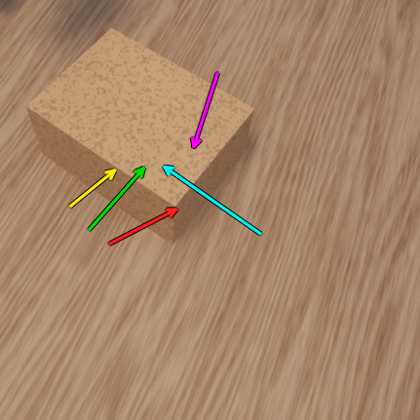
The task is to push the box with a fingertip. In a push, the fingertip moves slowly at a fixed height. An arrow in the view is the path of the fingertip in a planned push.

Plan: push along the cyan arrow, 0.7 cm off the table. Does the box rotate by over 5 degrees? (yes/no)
no
